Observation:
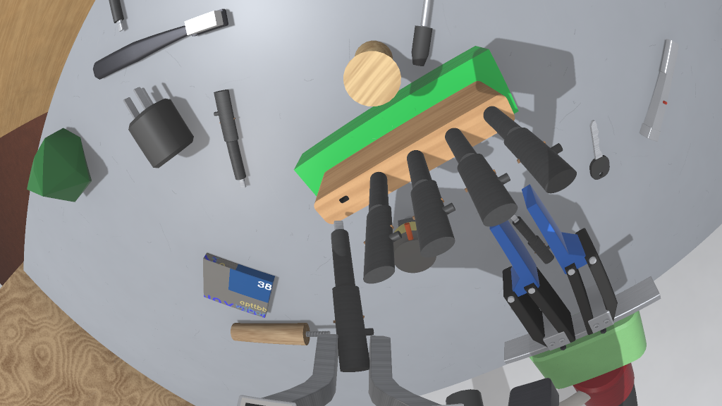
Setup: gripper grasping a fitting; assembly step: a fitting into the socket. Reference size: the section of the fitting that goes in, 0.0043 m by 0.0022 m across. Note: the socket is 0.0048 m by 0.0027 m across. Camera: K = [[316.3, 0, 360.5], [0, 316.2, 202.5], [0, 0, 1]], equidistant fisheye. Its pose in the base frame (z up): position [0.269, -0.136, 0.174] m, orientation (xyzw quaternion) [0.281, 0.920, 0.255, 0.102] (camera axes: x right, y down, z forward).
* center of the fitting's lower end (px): [338, 222]
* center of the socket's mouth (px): [344, 199]
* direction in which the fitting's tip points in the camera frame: [-0.13, -0.70, 0.71]
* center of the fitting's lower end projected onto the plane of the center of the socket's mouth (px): [340, 210]
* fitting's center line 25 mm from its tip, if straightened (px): [332, 257]
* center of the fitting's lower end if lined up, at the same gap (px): [342, 210]

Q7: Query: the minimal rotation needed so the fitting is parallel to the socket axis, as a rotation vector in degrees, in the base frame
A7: [16, 1, 0]

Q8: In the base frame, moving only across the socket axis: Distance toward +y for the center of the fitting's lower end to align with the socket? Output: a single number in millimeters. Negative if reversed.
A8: -4.2

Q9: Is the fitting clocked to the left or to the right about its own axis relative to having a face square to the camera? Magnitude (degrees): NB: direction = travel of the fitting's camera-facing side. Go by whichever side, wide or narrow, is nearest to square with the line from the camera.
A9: Can't tell exactly from this view: somewhere between 8° left and 23° right. A closer look or another angle would help.

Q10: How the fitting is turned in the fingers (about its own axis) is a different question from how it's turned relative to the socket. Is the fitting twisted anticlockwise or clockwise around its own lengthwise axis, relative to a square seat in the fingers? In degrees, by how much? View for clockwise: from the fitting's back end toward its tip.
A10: Unclear from this view: probably between 20° clockwise and 11° anticlockwise. A closer look or another angle would help.

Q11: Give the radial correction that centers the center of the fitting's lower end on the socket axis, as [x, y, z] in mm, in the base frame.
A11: [-5.4, -4.2, 0.0]

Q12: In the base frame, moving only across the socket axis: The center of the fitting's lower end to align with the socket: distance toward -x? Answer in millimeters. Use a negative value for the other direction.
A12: 5.4

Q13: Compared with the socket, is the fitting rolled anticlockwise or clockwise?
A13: clockwise

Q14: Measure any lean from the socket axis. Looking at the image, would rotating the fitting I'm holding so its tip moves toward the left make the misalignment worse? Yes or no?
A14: Yes

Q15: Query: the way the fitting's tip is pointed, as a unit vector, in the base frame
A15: [0.01, -0.28, -0.96]

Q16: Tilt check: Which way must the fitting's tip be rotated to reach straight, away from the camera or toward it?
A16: The tip must be rotated 11° away from the camera.

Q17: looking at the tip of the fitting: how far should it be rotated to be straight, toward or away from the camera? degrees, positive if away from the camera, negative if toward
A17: +11°

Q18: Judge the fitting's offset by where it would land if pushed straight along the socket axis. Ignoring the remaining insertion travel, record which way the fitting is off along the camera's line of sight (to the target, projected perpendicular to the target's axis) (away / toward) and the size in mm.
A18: Away, 6.8 mm
